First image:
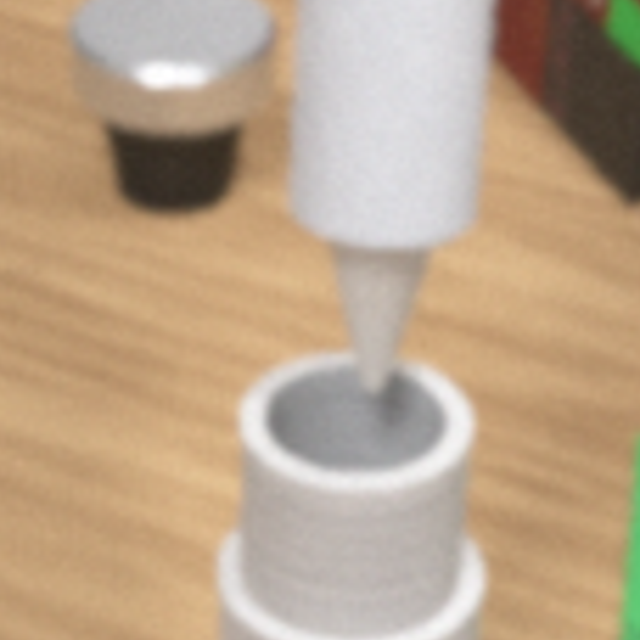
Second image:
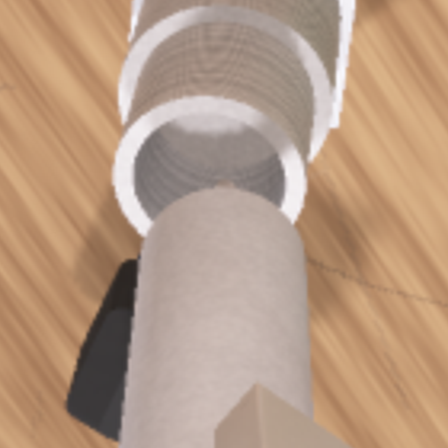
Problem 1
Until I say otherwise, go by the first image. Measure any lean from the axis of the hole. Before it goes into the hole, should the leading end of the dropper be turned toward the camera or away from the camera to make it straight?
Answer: away

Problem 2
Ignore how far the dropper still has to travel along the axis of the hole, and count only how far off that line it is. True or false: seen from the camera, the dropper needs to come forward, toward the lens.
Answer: True

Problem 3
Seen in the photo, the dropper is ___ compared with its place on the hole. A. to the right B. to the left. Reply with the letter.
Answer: A

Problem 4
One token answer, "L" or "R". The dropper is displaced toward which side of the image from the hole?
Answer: R

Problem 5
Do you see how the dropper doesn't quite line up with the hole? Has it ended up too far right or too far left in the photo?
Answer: It's ended up too far right.
